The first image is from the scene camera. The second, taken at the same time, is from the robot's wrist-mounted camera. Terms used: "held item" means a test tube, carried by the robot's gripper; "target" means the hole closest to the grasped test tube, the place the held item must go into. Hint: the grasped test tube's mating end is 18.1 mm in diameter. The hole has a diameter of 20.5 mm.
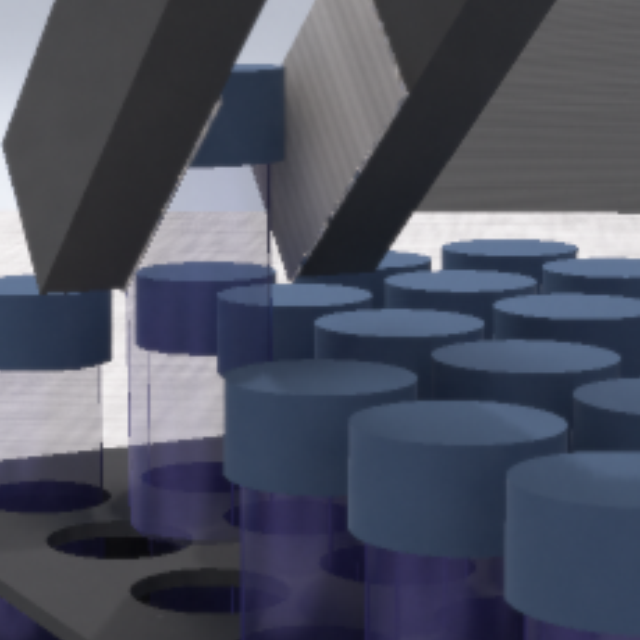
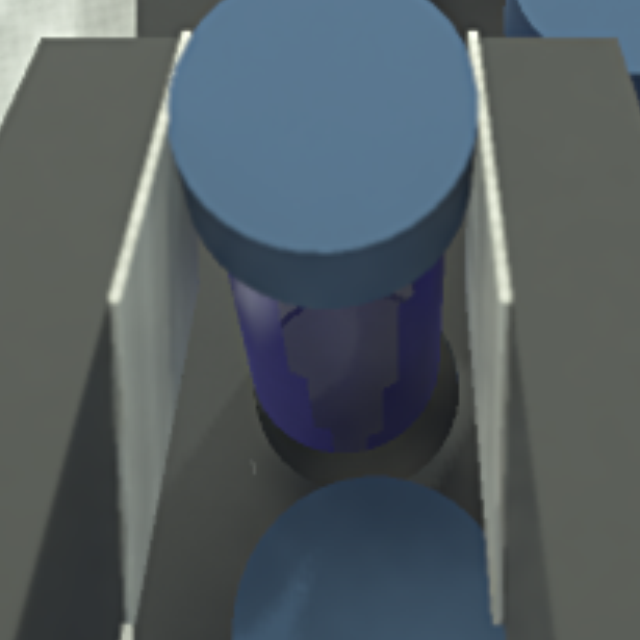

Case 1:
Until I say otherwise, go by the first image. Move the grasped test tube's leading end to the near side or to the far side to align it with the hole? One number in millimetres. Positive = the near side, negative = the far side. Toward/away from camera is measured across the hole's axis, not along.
-0.3
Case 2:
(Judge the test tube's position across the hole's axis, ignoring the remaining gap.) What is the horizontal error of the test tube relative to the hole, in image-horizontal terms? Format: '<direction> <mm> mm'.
left 1.0 mm
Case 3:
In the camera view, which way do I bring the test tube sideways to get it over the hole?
To the right
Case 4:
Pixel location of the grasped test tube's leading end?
[201, 528]
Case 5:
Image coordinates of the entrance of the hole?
[210, 590]
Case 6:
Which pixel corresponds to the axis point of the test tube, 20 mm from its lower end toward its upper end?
[199, 373]
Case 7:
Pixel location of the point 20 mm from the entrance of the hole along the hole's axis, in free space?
[209, 436]
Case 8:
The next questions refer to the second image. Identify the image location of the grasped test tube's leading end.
[345, 359]
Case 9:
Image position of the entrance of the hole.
[357, 386]
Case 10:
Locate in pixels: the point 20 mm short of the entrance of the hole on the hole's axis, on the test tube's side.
[354, 320]
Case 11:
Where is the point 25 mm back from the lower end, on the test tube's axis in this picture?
[337, 268]
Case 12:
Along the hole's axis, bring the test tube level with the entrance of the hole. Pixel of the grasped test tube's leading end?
[346, 385]
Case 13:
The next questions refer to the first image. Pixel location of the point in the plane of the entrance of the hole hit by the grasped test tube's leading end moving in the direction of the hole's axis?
[202, 591]
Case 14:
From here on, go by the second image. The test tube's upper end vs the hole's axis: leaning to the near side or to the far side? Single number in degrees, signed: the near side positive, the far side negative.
0
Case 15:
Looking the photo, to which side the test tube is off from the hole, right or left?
Left
